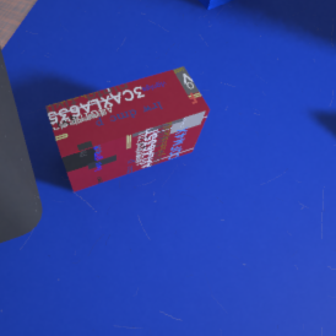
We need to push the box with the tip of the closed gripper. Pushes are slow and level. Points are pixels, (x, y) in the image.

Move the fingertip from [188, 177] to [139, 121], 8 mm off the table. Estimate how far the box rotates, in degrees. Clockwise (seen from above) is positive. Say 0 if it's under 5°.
-49
